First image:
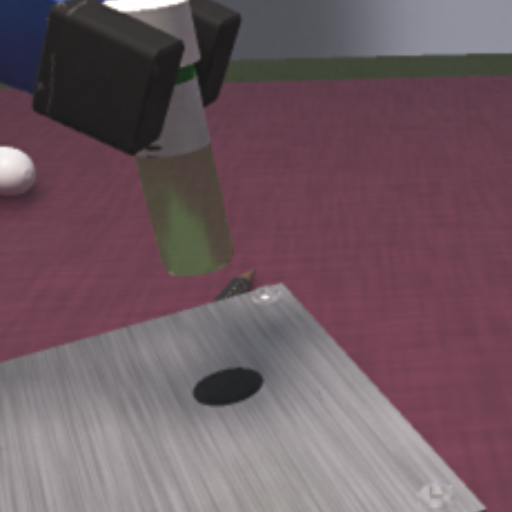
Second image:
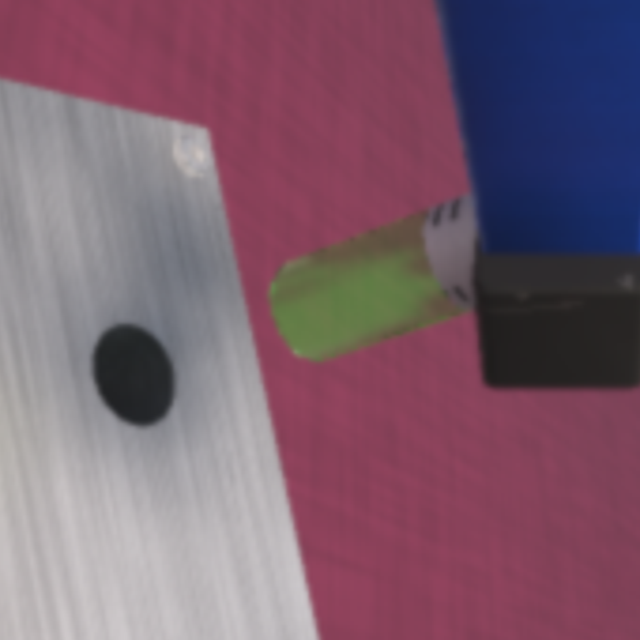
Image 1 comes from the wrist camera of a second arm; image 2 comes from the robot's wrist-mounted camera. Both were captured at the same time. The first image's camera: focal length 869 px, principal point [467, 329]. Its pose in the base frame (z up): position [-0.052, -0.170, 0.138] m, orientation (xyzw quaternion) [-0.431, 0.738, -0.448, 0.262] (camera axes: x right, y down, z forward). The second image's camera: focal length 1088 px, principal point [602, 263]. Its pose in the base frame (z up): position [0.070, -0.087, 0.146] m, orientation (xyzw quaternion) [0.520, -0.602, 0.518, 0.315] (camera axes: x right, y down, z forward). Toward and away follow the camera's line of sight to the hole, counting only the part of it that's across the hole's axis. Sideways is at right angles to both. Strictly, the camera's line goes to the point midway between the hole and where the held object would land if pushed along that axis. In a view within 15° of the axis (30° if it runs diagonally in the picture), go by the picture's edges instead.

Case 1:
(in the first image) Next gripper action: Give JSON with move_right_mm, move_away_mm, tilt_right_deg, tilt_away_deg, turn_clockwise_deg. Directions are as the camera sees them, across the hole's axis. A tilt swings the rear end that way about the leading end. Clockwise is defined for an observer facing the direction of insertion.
{"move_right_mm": -0.1, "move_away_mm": -0.4, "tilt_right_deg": 0, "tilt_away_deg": 0, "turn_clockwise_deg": 0}
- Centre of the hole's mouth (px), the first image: [228, 386]
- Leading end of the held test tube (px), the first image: [199, 262]
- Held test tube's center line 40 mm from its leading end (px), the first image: [144, 27]
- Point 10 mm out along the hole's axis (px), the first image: [217, 341]
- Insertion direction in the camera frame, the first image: [0.06, 0.87, 0.49]
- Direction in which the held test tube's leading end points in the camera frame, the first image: [0.06, 0.87, 0.49]
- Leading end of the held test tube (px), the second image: [301, 312]
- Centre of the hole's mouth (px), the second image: [135, 374]
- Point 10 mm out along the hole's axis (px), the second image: [197, 352]
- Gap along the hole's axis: 26 mm
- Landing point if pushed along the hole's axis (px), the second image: [136, 371]
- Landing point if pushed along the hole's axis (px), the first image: [228, 385]
